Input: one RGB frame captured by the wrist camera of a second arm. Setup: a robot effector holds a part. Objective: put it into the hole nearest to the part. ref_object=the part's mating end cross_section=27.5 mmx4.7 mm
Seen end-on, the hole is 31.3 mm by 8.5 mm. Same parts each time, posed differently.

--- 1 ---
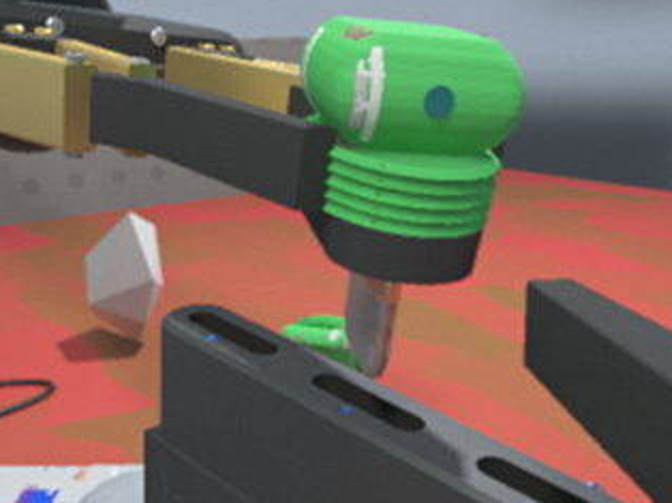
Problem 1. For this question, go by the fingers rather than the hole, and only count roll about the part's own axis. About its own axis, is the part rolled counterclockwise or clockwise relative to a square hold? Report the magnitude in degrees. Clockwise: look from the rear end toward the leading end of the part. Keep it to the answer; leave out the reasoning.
clockwise, 30°
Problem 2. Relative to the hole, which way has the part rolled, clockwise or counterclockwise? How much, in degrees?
clockwise, 37°
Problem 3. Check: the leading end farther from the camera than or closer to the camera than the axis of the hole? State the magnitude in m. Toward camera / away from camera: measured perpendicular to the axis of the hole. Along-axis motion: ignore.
farther, 0.0014 m
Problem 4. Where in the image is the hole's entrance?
(366, 401)
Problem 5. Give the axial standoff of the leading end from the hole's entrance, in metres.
0.0111 m

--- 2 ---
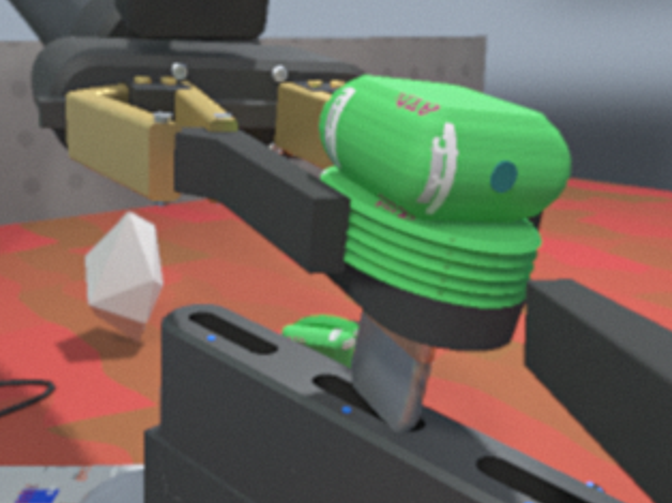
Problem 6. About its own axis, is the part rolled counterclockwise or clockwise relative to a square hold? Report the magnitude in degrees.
0°
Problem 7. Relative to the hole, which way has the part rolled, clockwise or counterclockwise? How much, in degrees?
clockwise, 24°
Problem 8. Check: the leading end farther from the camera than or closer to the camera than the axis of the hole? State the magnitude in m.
closer, 0.0022 m
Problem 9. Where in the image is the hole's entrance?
(366, 401)
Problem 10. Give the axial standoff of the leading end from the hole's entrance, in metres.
0.0004 m

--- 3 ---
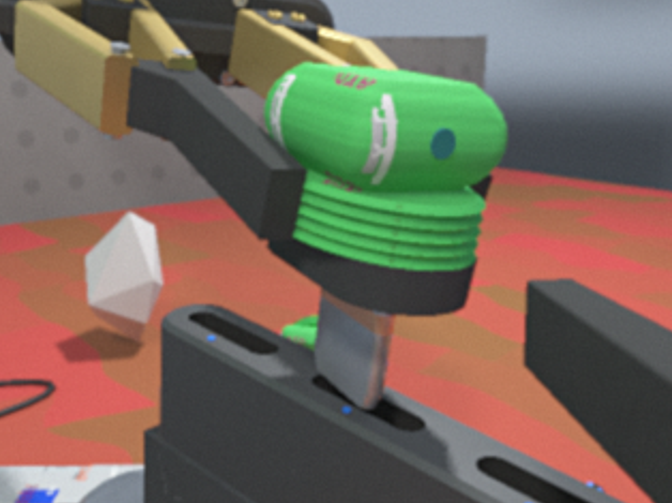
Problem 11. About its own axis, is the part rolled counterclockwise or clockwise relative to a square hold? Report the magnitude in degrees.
0°
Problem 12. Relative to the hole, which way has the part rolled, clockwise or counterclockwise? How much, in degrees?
clockwise, 20°
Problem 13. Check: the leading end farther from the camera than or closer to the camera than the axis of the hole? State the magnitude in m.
farther, 0.0015 m
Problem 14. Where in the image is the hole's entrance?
(366, 401)
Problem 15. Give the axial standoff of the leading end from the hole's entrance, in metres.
0.0022 m

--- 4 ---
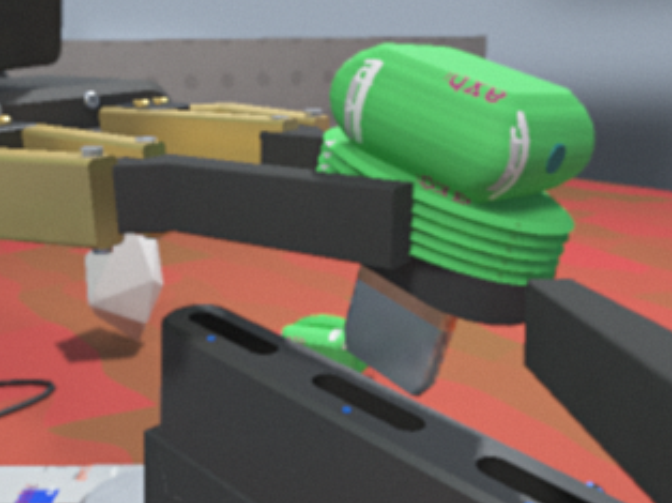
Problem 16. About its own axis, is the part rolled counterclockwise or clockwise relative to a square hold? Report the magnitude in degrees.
clockwise, 11°
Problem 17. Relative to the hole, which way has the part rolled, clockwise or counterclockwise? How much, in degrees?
clockwise, 3°
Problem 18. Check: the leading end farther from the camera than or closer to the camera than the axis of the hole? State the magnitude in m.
farther, 0.0046 m
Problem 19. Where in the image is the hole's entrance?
(366, 401)
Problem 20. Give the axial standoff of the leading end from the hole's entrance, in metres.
0.0061 m
